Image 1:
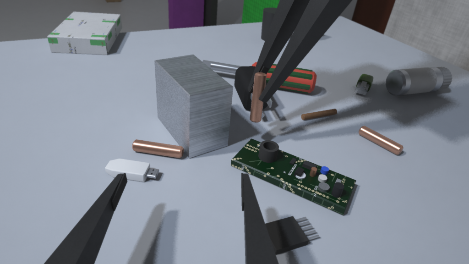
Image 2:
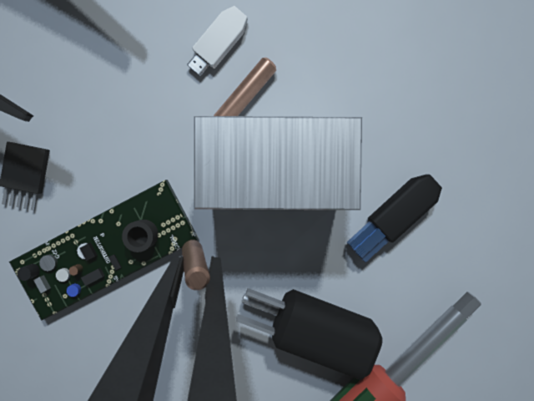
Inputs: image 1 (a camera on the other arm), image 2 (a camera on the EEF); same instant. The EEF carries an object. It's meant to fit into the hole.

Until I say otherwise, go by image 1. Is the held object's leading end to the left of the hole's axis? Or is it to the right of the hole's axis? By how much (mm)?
13.5 mm left
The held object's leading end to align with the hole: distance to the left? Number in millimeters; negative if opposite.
-13.5
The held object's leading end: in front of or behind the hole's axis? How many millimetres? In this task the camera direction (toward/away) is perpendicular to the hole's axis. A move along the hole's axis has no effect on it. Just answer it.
21.8 mm behind
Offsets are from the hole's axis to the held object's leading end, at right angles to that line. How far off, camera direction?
21.8 mm too far from the camera.
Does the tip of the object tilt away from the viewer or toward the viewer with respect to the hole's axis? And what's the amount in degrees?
15° toward
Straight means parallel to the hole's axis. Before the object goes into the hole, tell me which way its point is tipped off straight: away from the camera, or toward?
Toward
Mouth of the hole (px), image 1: (269, 145)
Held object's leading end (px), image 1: (255, 121)
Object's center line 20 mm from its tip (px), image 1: (258, 96)
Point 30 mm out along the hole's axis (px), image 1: (276, 110)
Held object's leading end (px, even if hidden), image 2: (192, 249)
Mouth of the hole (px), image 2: (137, 236)
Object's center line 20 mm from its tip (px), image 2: (194, 264)
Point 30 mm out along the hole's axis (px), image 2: (114, 247)
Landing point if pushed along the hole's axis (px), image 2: (194, 247)
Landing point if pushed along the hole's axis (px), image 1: (254, 126)
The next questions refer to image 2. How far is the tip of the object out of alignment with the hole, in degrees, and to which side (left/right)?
12 degrees, left
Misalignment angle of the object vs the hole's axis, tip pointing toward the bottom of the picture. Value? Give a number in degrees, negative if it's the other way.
-8
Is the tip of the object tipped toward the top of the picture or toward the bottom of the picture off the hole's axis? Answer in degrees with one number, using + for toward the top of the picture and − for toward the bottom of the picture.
8
